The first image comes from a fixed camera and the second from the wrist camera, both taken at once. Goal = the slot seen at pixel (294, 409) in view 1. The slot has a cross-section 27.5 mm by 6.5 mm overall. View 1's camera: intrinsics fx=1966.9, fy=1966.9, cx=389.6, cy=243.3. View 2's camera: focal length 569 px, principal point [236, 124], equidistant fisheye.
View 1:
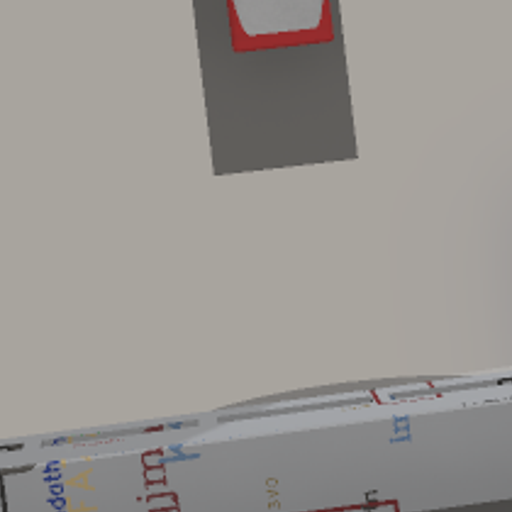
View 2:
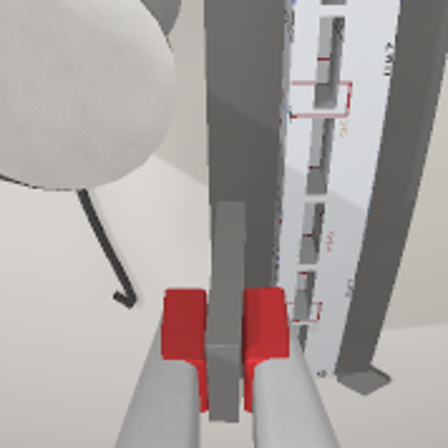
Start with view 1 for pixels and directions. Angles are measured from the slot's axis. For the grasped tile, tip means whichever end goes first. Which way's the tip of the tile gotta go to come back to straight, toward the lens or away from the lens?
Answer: Away
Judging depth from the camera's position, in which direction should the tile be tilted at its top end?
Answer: Toward the camera's position
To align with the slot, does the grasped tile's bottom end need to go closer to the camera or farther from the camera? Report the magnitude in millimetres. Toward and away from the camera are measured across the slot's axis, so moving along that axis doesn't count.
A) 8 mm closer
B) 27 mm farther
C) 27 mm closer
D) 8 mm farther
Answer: C
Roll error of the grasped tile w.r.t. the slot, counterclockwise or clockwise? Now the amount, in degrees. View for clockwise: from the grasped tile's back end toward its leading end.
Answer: 0°
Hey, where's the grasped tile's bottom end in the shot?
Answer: [285, 167]
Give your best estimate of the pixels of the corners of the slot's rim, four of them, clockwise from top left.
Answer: [216, 416], [370, 396], [373, 402], [217, 423]
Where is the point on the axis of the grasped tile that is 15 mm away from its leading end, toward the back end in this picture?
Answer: [275, 87]
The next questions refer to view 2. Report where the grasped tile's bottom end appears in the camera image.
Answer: [231, 246]
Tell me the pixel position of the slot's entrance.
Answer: [319, 158]
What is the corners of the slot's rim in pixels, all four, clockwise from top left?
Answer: [312, 118], [335, 118], [326, 194], [305, 195]
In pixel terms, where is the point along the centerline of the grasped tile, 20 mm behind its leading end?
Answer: [227, 314]
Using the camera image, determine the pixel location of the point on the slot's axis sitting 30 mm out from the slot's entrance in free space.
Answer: [336, 227]
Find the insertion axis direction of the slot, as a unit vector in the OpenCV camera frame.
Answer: [-0.02, -0.53, 0.85]
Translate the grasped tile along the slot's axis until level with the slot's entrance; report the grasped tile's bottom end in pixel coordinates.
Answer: [229, 145]
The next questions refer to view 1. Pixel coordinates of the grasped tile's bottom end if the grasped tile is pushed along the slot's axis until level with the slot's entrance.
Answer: [311, 382]
